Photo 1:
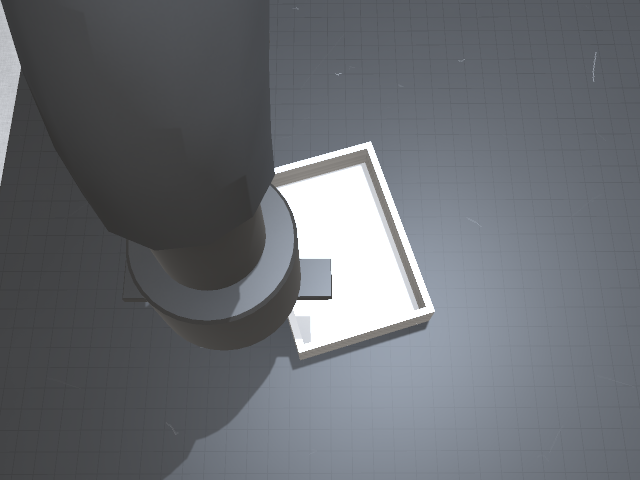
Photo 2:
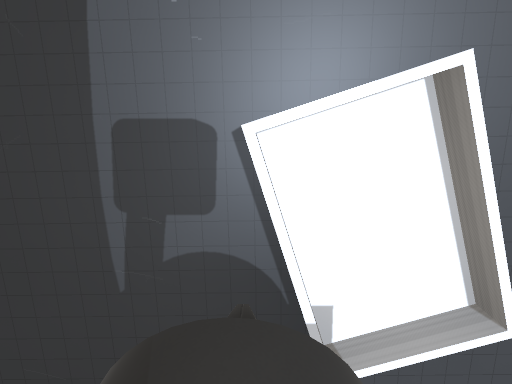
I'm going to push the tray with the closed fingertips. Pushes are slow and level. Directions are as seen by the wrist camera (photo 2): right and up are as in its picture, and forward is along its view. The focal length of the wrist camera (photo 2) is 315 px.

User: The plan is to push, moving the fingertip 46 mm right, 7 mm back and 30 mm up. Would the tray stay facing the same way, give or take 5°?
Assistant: Yes.

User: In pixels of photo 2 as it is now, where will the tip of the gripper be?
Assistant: (349, 245)

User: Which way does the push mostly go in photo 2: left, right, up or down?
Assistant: right

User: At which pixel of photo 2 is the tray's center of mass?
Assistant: (375, 225)

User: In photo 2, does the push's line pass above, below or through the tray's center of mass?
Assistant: Through it

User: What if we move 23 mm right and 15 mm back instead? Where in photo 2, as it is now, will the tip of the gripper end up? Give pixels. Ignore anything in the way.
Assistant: (299, 323)
